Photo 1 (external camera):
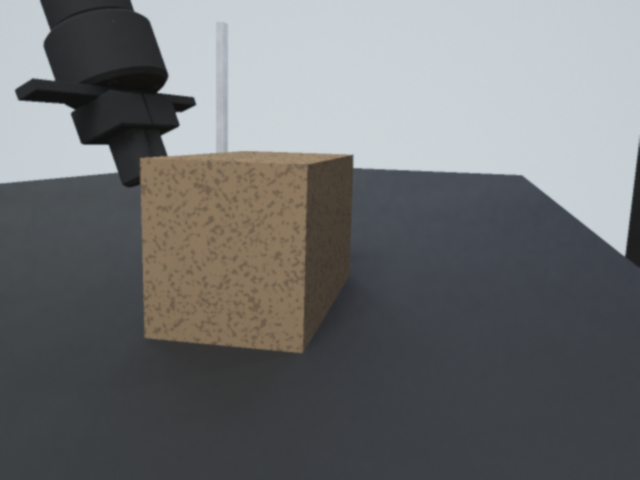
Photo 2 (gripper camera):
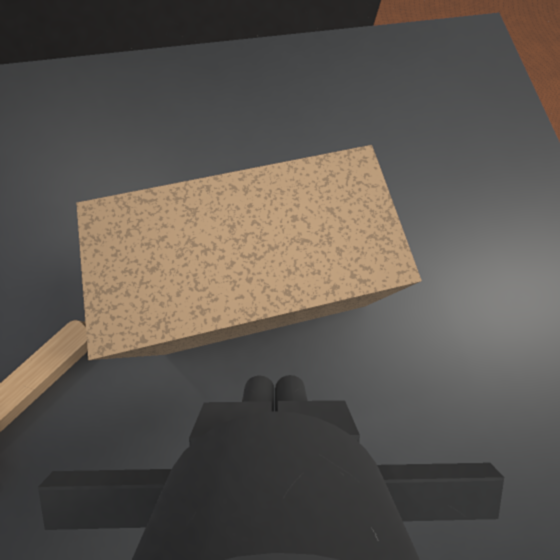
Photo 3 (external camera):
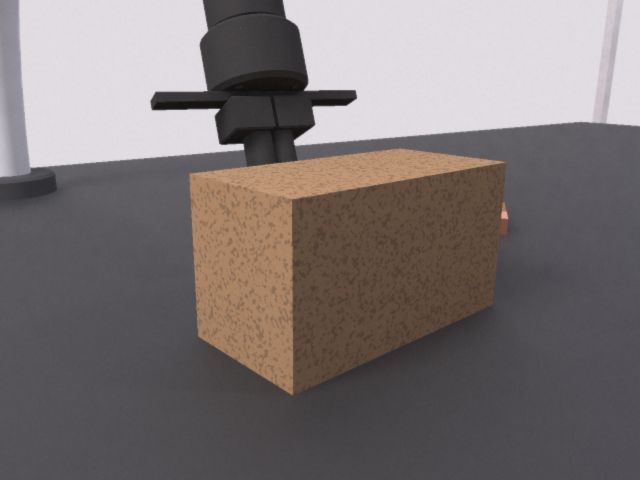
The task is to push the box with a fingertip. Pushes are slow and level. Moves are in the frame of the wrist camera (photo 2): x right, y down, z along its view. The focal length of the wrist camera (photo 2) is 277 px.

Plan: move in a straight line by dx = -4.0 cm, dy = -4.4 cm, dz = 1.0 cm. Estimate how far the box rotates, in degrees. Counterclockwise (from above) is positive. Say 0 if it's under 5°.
-21

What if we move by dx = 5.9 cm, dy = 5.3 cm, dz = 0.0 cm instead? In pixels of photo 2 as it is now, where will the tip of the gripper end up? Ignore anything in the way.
(403, 511)

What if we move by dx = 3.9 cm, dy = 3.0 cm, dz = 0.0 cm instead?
(359, 461)

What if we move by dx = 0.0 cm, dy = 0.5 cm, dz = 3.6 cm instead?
(275, 378)

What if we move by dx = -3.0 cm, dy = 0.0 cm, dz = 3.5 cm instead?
(224, 370)
